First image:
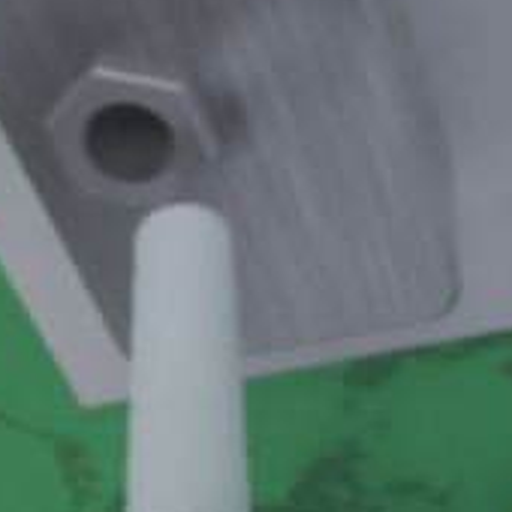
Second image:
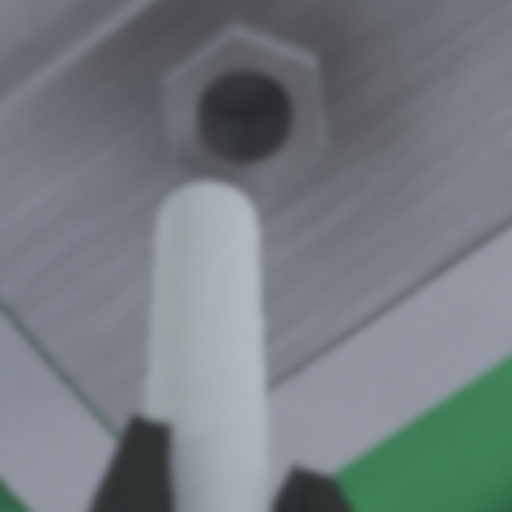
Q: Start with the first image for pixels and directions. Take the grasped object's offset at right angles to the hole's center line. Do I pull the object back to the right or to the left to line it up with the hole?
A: left
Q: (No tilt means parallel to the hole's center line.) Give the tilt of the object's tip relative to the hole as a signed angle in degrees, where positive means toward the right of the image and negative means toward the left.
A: -9.7°
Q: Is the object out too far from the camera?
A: Yes
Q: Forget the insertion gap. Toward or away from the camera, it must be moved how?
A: Toward the camera
